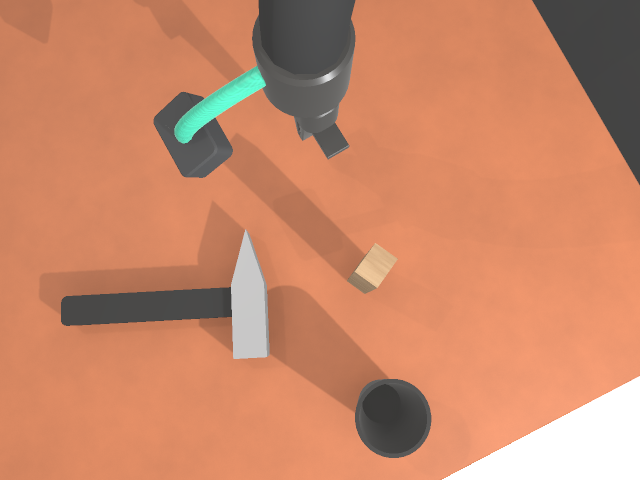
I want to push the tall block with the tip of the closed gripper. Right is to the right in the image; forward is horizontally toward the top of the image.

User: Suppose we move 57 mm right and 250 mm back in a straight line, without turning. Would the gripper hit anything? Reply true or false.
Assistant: true
